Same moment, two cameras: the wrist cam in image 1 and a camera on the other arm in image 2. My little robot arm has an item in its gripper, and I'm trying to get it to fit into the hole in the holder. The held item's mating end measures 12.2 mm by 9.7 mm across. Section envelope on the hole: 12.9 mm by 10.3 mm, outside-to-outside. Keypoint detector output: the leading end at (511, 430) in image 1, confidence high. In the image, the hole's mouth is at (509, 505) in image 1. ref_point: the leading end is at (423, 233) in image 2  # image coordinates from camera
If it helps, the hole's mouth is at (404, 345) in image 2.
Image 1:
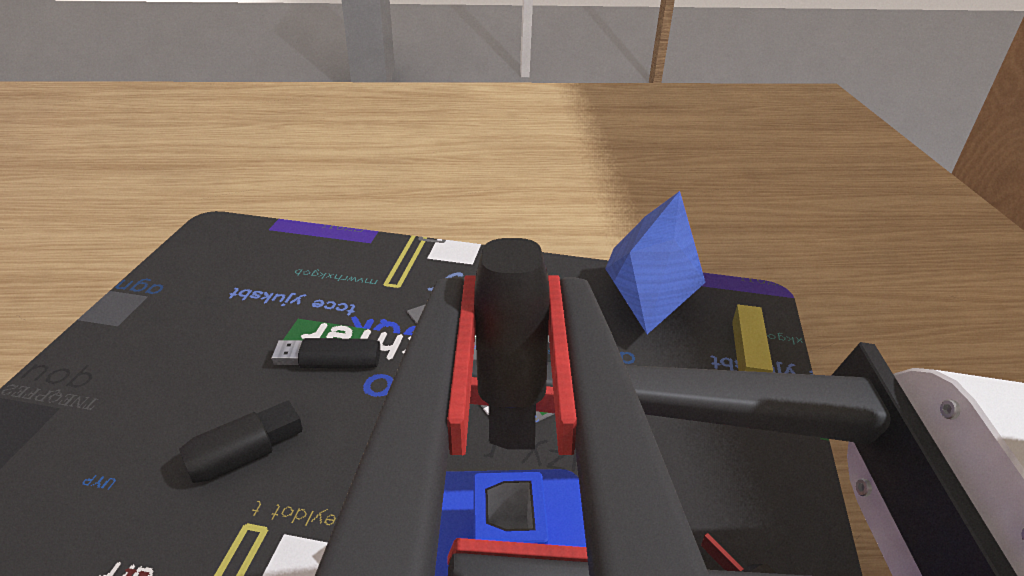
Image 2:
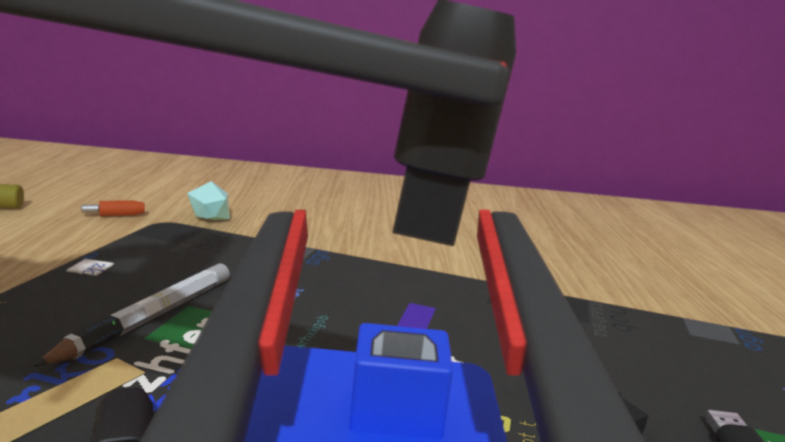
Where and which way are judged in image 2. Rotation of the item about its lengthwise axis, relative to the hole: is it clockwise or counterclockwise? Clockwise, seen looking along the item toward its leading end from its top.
Clockwise
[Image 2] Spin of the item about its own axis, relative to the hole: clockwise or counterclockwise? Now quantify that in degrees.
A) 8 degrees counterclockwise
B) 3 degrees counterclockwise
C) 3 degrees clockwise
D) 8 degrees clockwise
C
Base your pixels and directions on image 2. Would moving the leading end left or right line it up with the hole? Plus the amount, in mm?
1.1 mm left
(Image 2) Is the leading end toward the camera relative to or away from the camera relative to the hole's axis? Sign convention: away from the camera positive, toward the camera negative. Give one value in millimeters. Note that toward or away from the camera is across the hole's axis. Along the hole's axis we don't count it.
0.1
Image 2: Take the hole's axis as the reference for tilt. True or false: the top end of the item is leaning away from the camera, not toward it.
True
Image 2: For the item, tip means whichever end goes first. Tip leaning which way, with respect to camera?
Toward the camera.
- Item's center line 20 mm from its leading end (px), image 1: (511, 356)
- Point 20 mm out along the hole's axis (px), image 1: (511, 450)
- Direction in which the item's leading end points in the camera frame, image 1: [0.00, 0.86, 0.51]
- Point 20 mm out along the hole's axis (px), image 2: (414, 257)
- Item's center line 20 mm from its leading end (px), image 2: (446, 135)
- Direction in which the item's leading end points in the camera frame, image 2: [-0.20, 0.94, 0.28]
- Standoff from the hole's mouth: 25.3 mm
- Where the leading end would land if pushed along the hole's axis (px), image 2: (409, 345)
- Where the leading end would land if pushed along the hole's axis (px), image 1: (509, 501)
